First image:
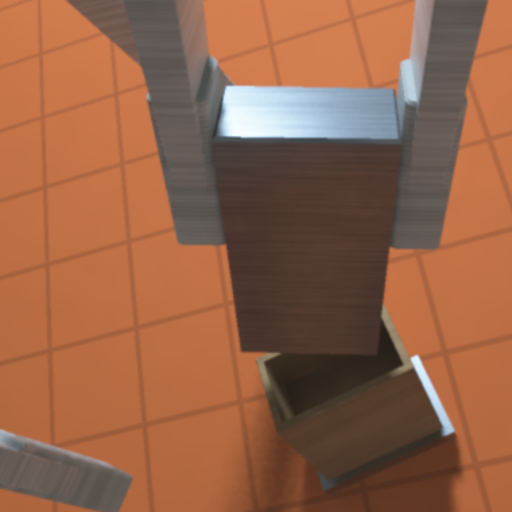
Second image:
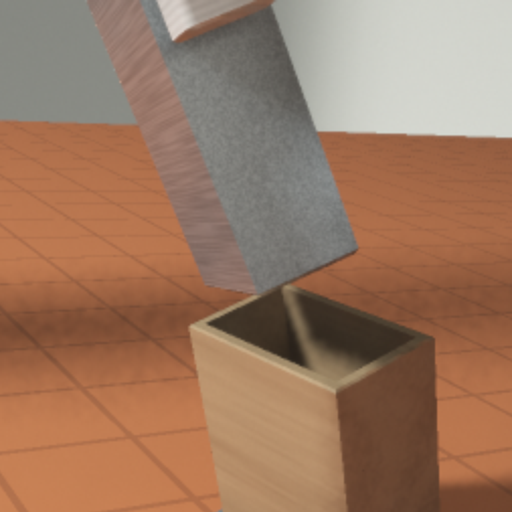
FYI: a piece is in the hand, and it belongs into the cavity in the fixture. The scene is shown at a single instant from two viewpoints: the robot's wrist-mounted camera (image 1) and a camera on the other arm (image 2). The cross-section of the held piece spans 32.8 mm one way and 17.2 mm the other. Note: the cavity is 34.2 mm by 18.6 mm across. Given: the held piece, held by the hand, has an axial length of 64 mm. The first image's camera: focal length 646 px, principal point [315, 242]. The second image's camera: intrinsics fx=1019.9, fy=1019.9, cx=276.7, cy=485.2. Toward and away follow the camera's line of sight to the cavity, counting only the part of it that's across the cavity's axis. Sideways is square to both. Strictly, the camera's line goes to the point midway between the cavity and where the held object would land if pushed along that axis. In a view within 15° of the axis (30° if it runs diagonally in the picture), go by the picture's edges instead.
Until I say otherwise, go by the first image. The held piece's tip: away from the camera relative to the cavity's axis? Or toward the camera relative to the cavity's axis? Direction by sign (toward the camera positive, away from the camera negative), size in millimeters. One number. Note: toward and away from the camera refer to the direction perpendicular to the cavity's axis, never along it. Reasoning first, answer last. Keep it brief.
The first image: leading end at [309, 326], cavity at [330, 363]
The second image: leading end at [277, 271], cavity at [306, 330]
Let g be the gap along the axis, d the offset away from the first image's camera, and s the offset to the right in the first image
s ≈ 1.1 mm
In the first image it looks 10.4 mm out along the axis: 0.5 g + 0.86 d - 0.01 s = 10.4
In the second image it looks 9.9 mm out along the axis: 0.89 g - 0.35 d + 0.27 s = 9.9
Solving: g = 12.7 mm, d = 4.7 mm
Answer: -4.7
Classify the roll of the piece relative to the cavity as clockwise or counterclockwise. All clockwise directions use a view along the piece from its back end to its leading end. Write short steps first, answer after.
Across its leading end, its midline runs from [247, 325] to [372, 327]
Matched to the cavity, that would run from [248, 341] to [368, 312]
So it's rolled about 19° clockwise
Answer: Clockwise
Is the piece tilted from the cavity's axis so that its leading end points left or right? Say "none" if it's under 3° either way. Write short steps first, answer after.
Leading end at [309, 326]
50 mm back along its center line: [308, 170]
If it were straight, that would be at [225, 207]
The difference has a component of 89.3 px right
At about 5.15 px/mm, that's 89.3 / 5.15 = 17.3 mm
Its back end leans asin(17.3 / 50) = 20° that way, so its leading end points left
Answer: Left
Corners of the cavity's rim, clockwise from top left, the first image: [263, 361], [377, 307], [404, 365], [281, 422]
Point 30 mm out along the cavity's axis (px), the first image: [291, 308]
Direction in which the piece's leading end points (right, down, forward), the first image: [0.00, 0.70, 0.71]
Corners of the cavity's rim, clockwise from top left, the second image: [204, 323], [281, 286], [416, 337], [336, 382]
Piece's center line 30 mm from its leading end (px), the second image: [205, 88]
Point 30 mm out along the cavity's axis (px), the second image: [287, 157]
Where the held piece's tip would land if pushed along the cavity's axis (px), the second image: [285, 340]
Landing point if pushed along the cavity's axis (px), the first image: [325, 348]
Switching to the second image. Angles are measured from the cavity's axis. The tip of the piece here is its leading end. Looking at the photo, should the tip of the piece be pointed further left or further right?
It should be pointed further left.
